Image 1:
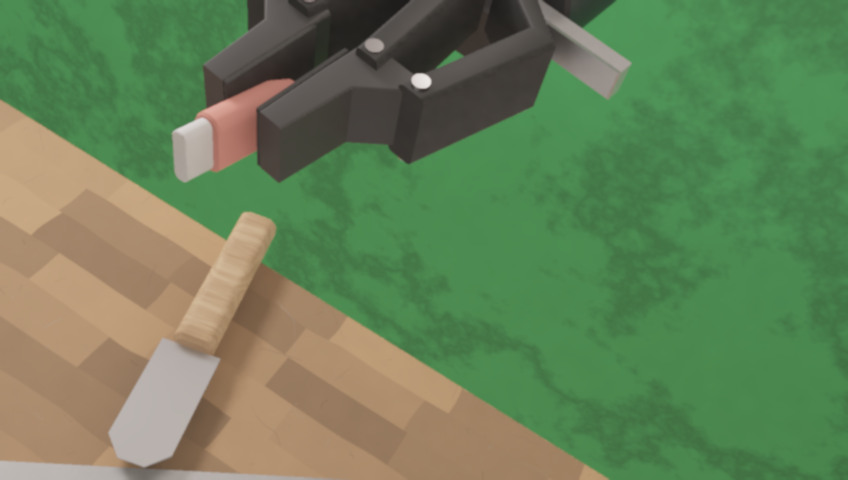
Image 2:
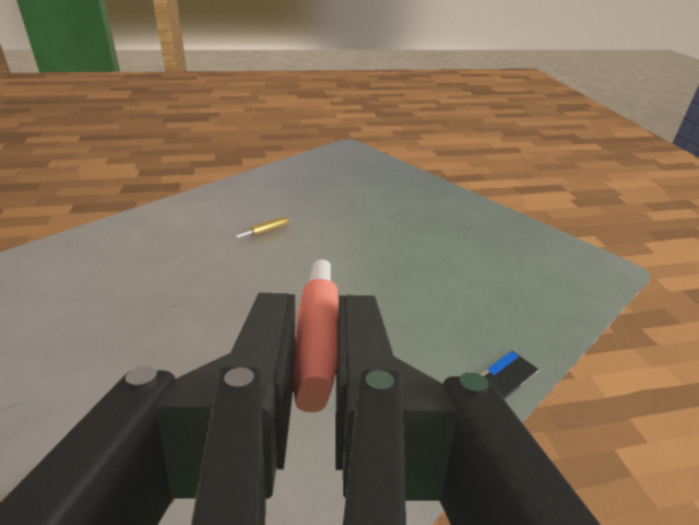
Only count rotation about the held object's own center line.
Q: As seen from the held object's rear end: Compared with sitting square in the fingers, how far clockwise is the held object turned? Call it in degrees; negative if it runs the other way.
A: 11
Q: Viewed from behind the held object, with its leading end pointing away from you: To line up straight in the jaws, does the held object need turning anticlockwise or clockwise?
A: anticlockwise
